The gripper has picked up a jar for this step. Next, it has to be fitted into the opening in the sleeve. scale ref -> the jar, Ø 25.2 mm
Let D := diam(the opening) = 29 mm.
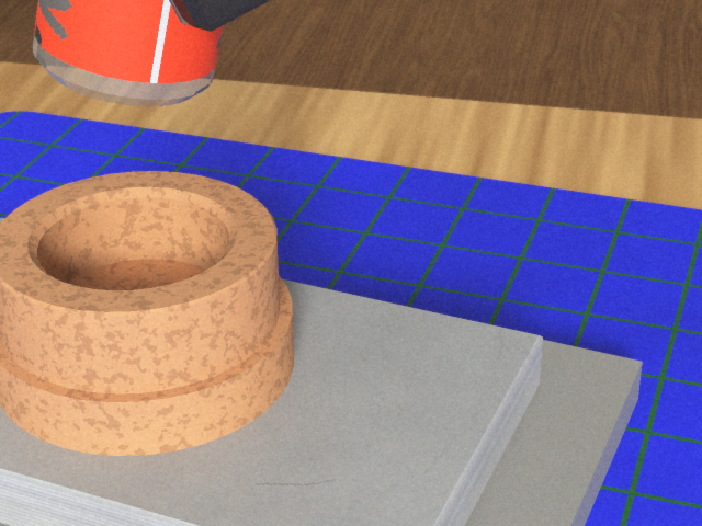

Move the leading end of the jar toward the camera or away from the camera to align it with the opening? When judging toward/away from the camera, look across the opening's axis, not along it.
away

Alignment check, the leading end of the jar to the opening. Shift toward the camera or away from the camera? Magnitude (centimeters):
away, 0.25 cm

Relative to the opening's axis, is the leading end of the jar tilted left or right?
left

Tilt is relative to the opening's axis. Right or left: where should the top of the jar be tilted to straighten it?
left

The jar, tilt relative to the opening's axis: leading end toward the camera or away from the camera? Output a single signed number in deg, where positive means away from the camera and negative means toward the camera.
0
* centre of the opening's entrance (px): (133,235)
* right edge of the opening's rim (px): (228,227)
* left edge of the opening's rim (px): (36,244)
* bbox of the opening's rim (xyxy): [36, 190, 228, 286]
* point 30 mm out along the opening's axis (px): (115,50)
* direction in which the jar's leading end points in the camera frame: [-0.22, 0.86, 0.46]
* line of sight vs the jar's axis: 68°

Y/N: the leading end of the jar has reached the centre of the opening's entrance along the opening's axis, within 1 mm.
no
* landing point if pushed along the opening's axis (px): (138,243)
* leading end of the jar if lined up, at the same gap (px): (117,67)
